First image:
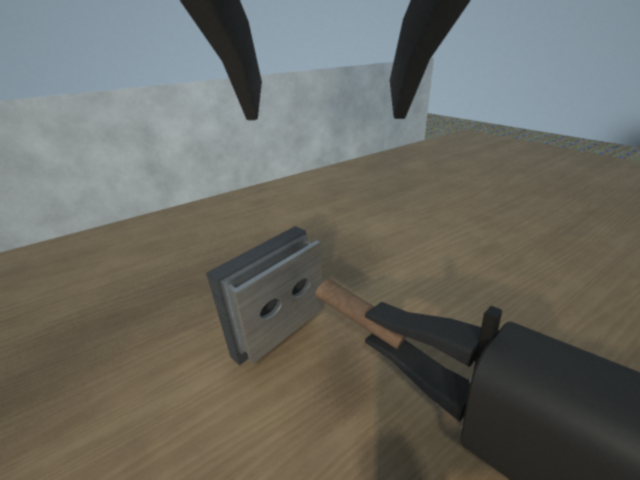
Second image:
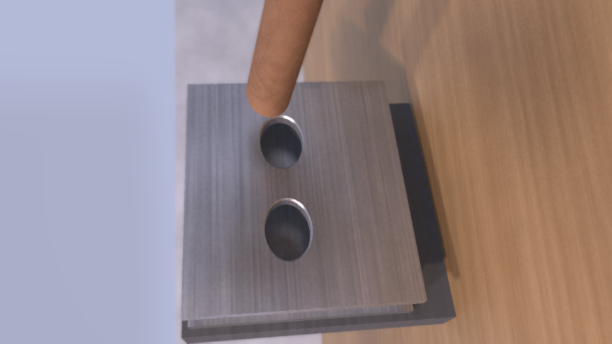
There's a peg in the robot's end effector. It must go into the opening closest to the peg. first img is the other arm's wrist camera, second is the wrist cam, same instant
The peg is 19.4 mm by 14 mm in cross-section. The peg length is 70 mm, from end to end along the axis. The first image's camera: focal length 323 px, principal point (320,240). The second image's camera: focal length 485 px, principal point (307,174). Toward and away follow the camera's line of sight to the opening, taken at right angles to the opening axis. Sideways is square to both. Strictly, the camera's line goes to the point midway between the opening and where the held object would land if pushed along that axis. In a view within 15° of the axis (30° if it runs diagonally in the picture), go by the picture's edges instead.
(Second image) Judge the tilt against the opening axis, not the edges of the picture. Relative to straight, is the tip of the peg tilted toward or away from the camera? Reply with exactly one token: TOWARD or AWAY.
TOWARD
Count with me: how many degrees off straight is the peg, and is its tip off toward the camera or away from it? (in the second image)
6 degrees, toward the camera.
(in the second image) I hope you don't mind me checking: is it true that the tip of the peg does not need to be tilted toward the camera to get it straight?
Yes
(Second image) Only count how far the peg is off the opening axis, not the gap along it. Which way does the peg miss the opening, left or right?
left
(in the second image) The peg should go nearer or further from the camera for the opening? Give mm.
Nearer, 7.3 mm.
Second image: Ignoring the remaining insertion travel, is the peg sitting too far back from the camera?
Yes.
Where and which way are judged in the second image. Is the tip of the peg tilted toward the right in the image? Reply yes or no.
no
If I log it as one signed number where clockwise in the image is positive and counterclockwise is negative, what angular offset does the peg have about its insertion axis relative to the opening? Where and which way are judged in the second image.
5°
